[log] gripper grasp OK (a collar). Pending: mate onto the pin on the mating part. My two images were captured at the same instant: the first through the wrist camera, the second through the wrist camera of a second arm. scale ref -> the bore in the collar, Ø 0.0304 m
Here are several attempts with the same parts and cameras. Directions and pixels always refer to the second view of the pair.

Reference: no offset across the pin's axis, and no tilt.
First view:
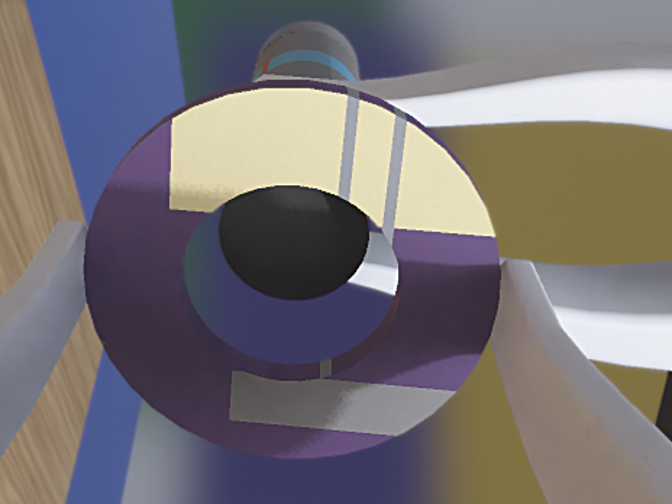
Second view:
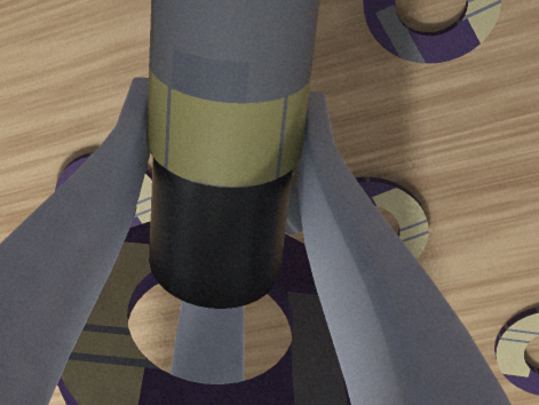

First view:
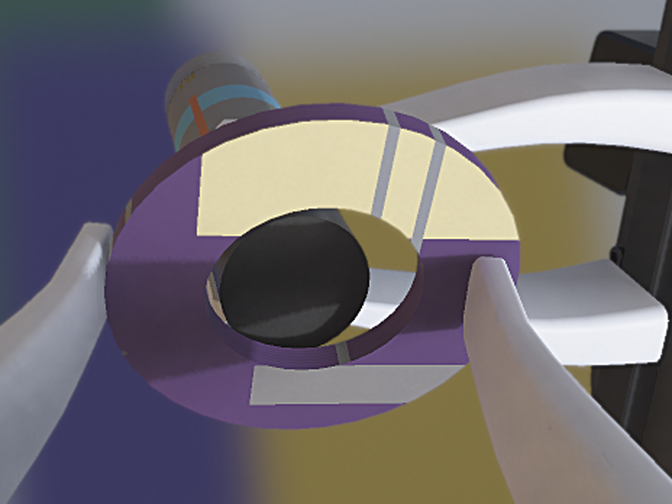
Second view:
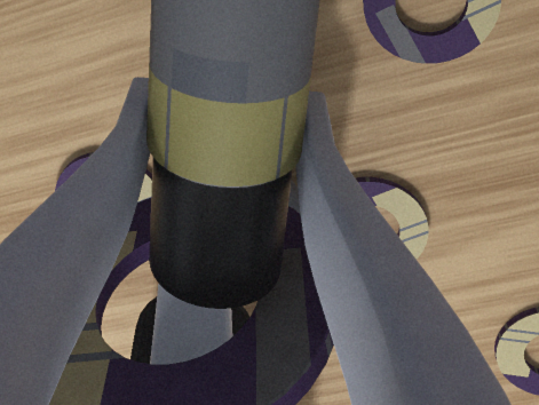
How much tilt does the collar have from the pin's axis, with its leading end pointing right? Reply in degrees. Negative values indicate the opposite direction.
-15

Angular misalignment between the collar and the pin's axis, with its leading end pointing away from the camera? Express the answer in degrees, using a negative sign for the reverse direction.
-4

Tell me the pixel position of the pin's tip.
(215, 258)

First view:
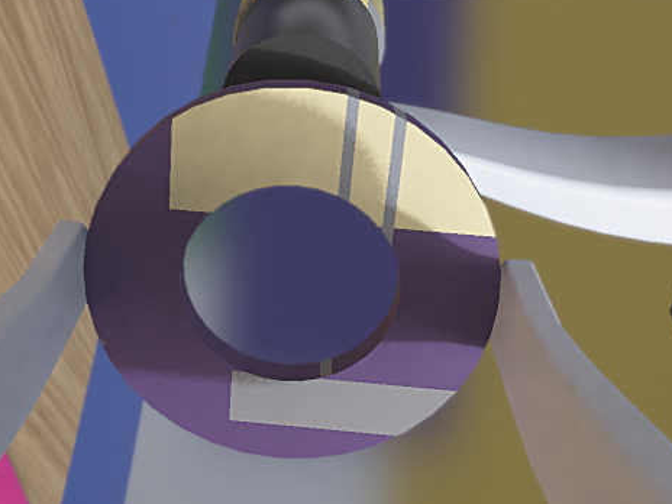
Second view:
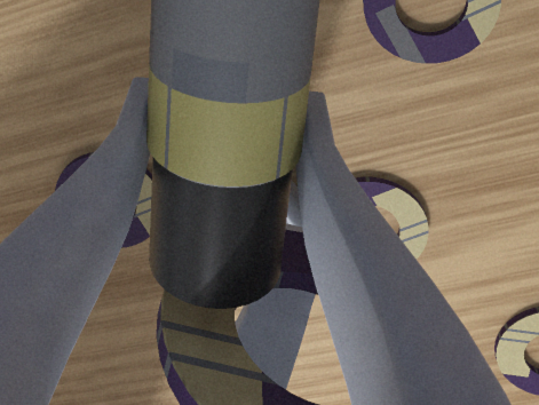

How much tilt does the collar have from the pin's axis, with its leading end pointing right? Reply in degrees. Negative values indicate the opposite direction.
9

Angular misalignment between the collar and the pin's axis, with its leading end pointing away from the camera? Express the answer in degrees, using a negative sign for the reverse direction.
2

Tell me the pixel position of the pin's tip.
(215, 258)

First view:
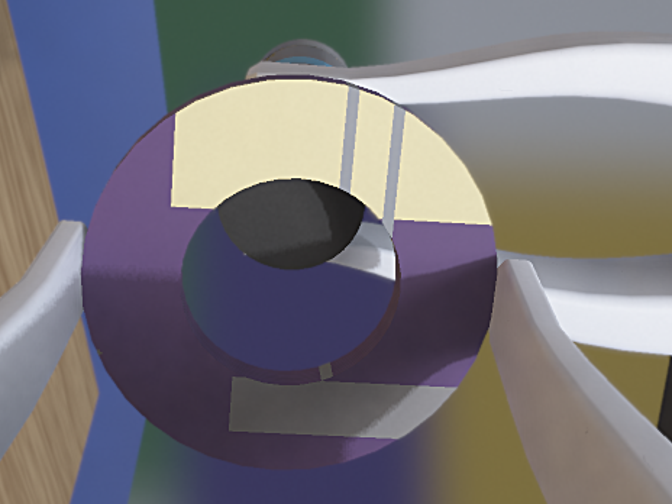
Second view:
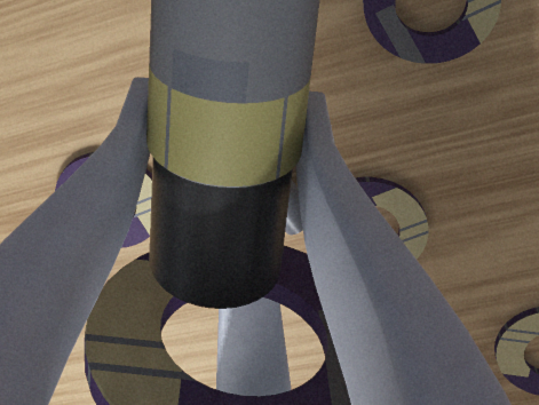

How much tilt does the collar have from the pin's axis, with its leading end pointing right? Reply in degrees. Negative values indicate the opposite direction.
0

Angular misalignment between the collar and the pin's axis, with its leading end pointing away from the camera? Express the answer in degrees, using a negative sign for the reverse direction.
5

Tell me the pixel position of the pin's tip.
(215, 258)

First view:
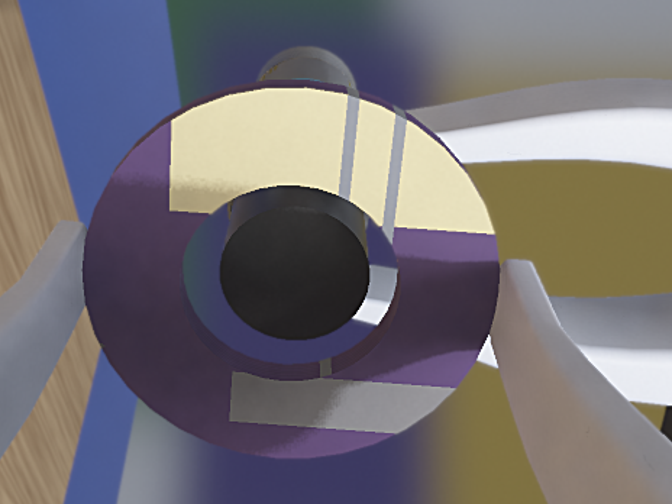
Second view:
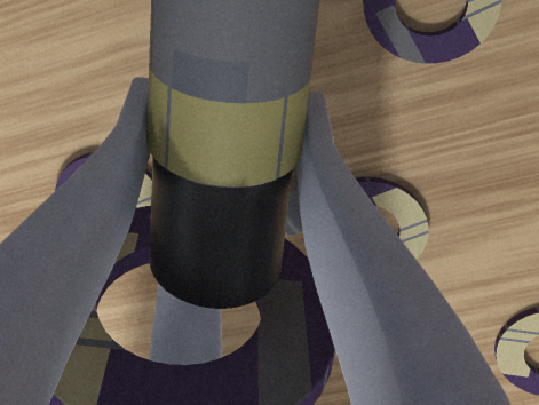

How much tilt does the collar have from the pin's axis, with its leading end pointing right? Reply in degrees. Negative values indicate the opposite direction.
0

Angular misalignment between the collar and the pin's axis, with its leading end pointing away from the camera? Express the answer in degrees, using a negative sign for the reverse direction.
1

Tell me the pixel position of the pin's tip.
(215, 258)
